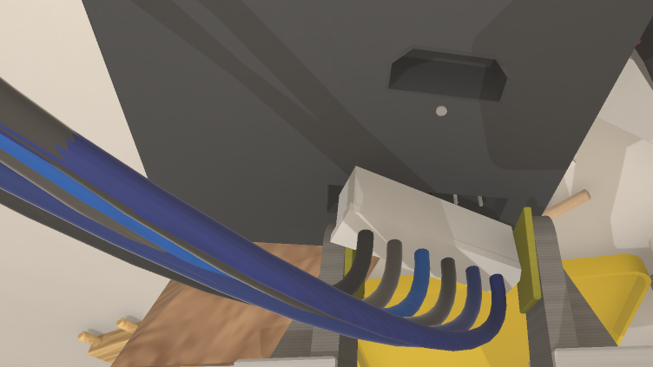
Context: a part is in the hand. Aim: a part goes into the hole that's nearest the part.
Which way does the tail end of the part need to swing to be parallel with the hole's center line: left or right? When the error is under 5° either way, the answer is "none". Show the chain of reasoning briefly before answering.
Leading end at (429,210)
10 mm back along its center line: (433,242)
If it were straight, that would be at (432,247)
The difference has a component of 0.9 px right
At about 4.83 px/mm, that's 0.9 / 4.83 = 0.2 mm
Its tail end leans asin(0.2 / 10) = 1° that way, so its leading end points left
Answer: none
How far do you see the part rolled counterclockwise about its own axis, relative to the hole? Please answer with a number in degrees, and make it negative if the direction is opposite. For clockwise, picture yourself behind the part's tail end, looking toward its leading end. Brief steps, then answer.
Across its leading end, its midline runs from (347,179) to (500,237)
Matched to the hole, that would run from (340,203) to (512,217)
So it's rolled about 20° clockwise
Answer: -20
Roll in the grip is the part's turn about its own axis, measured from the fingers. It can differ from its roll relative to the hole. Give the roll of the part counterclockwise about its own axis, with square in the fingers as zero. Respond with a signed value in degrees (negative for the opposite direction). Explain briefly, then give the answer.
Across its leading end, its midline runs from (347,179) to (500,237)
Square in the fingers, that would run from (341,217) to (516,204)
So it's rolled about 31° clockwise
Answer: -31
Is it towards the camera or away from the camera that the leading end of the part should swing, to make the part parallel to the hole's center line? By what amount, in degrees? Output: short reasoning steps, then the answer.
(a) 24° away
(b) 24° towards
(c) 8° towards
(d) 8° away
Leading end at (429,210)
10 mm back along its center line: (433,242)
If it were straight, that would be at (432,247)
The difference has a component of 3.9 px towards the camera
At about 2.86 px/mm, that's 3.9 / 2.86 = 1.4 mm
Its tail end leans asin(1.4 / 10) = 8° that way, so its leading end points away from the camera
Answer: c
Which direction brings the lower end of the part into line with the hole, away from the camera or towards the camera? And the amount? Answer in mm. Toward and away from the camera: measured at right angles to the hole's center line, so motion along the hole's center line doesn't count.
0.0 mm
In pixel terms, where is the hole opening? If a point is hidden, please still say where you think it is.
(417,205)
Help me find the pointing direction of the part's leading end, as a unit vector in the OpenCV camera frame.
[-0.08, -0.66, 0.75]
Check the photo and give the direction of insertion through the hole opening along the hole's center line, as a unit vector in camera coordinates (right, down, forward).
[-0.07, -0.75, 0.65]
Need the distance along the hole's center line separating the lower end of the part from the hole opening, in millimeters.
1.7
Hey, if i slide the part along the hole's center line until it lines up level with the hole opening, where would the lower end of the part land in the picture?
(428,204)
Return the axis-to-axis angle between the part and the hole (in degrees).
8
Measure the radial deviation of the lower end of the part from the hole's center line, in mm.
2.5
